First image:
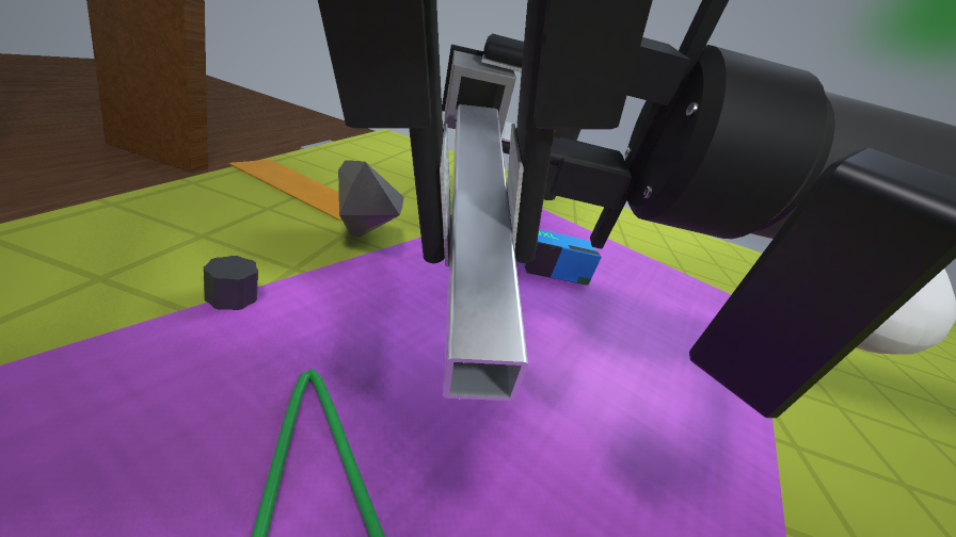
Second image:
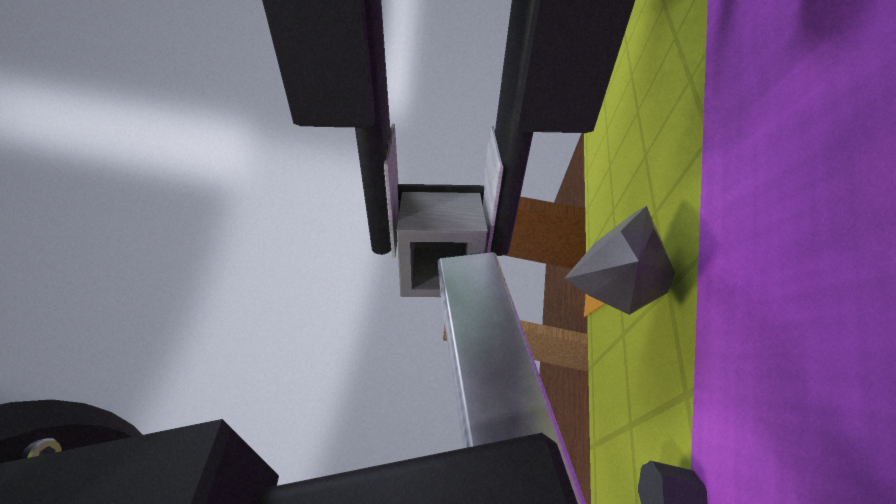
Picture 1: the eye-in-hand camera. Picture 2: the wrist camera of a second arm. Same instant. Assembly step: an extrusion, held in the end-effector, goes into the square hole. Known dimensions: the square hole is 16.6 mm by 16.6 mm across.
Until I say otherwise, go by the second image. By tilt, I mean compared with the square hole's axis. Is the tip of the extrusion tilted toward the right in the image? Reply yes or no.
no
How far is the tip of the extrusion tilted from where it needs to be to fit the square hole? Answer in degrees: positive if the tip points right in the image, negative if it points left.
-5°
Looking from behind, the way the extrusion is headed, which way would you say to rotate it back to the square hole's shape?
Clockwise.
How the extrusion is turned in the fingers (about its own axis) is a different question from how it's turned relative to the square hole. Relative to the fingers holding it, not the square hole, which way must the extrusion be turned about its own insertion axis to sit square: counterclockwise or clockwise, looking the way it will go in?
Counterclockwise
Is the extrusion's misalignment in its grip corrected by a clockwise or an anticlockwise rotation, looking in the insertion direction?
Anticlockwise
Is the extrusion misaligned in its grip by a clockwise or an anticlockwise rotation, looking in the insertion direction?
Clockwise
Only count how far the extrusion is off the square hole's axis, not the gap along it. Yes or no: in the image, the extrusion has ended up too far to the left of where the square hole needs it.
No
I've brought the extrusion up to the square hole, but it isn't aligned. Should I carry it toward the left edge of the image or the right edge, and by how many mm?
The left edge, 6.8 mm
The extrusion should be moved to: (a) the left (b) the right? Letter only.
a
